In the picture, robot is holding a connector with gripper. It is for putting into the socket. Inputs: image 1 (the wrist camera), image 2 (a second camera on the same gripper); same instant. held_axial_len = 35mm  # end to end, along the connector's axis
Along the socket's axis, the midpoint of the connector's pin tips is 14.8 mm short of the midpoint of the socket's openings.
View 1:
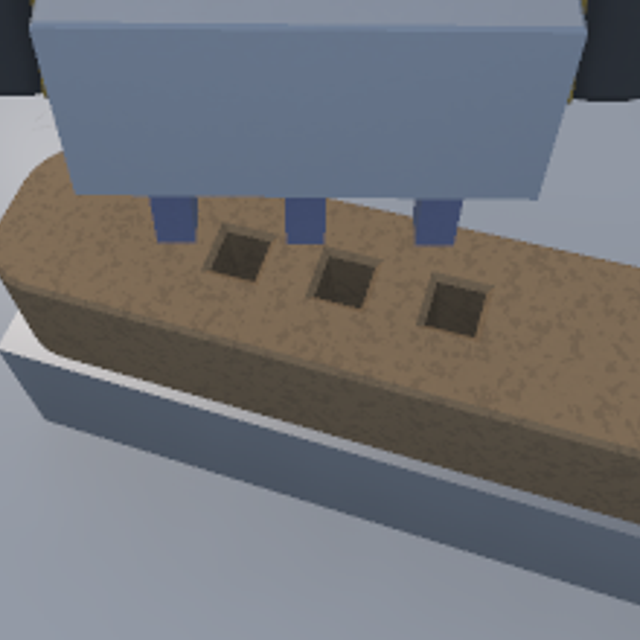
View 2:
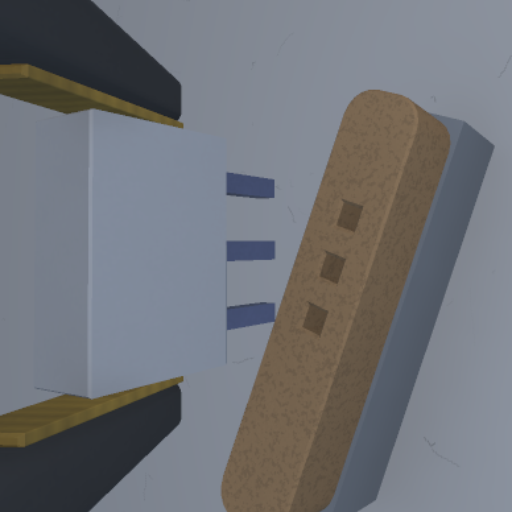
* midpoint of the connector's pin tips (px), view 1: [305, 227]
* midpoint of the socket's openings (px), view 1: [344, 278]
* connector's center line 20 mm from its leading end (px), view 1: [306, 92]
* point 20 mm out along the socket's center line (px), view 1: [327, 165]
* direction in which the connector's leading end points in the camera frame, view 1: [0.01, 0.64, 0.77]
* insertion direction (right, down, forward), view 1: [0.11, 0.65, 0.75]
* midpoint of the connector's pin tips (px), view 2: [268, 250]
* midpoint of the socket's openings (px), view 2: [329, 268]
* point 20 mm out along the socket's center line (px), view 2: [257, 261]
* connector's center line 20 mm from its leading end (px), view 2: [168, 251]
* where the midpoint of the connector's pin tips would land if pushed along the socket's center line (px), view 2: [319, 256]
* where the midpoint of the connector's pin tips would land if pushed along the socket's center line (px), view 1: [320, 306]
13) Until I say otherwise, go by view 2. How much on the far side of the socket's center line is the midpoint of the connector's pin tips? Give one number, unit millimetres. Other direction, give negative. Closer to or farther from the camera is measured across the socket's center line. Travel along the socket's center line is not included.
3.4
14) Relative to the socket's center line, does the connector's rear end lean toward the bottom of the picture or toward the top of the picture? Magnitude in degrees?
6.3 deg down
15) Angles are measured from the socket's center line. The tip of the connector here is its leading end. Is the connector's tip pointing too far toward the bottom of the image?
No
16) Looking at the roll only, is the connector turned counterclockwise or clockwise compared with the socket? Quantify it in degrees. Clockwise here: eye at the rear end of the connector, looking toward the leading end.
18.4 deg counterclockwise
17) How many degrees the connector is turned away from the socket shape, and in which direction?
18.4° counterclockwise
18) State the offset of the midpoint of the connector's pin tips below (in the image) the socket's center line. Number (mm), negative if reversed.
-2.3
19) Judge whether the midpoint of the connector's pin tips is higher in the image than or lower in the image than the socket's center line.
higher
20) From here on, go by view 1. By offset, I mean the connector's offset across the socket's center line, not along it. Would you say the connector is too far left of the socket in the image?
Yes
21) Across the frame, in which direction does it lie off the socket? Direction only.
left
